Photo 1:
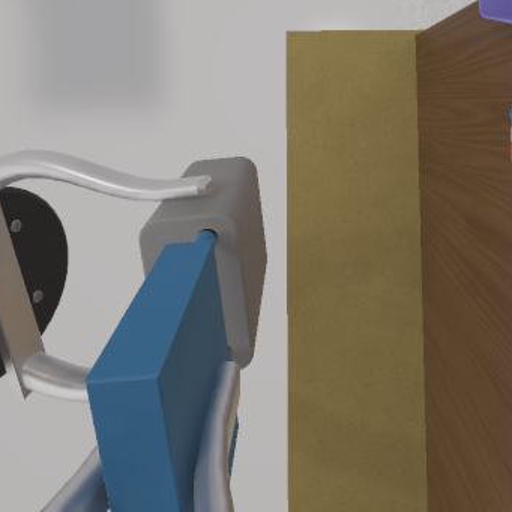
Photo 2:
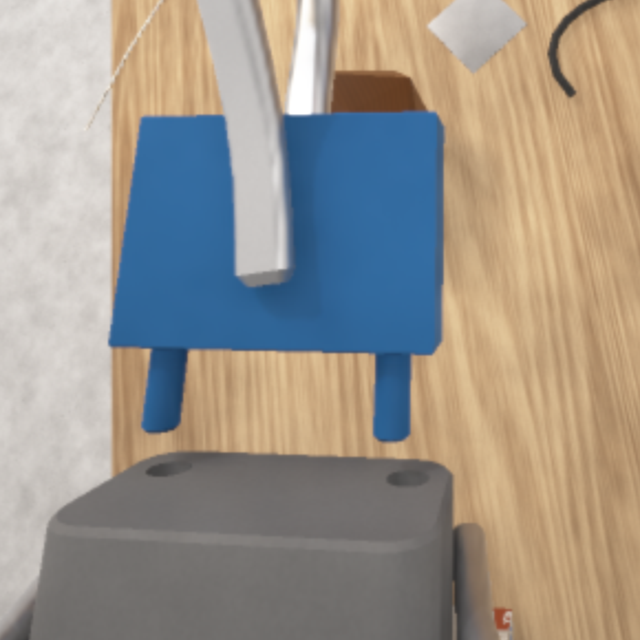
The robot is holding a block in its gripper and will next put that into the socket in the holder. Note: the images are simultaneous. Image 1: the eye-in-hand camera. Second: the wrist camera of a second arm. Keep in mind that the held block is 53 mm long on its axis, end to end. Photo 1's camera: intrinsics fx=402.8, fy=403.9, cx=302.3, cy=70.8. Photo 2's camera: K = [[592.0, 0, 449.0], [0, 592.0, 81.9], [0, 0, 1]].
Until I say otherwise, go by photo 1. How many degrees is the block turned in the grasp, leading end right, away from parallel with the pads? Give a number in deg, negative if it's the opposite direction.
0
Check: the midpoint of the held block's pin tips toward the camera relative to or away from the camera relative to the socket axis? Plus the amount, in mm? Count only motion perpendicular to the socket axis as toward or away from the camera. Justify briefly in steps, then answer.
Photo 1: leading end at [215, 300], socket at [216, 298]
Photo 2: leading end at [273, 433], socket at [286, 473]
Let g be the gap along the axis, d the offset away from photo 1's camera, and s the offset to the right in photo 1
s ≈ 0.0 mm
In photo 1 it looks 0.8 mm out along the axis: 0.62 g + 0.78 d = 0.8
In photo 2 it looks 5.8 mm out along the axis: 0.95 g - 0.2 d + 0.23 s = 5.8
Solving: g = 5.4 mm, d = -3.3 mm
=> Toward, 3.3 mm
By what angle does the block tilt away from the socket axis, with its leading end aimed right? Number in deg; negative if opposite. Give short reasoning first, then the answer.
Leading end at [215, 300]
50 mm back along its center line: [154, 498]
If it were straight, that would be at [154, 497]
The difference has a component of 0.3 px left
At about 5.61 px/mm, that's 0.3 / 5.61 = 0.1 mm
Its back end leans asin(0.1 / 50) = 0° that way
=> 0
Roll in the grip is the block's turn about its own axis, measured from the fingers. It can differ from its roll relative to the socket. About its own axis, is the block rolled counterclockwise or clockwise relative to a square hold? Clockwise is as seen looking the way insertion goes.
Counterclockwise
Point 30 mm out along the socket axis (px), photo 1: [189, 384]
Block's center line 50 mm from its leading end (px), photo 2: [295, 137]
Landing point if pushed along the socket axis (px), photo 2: [271, 469]
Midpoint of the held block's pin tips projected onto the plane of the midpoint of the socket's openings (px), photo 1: [218, 289]
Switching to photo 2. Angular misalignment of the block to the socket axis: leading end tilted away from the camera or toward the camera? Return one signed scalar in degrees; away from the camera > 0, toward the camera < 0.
0
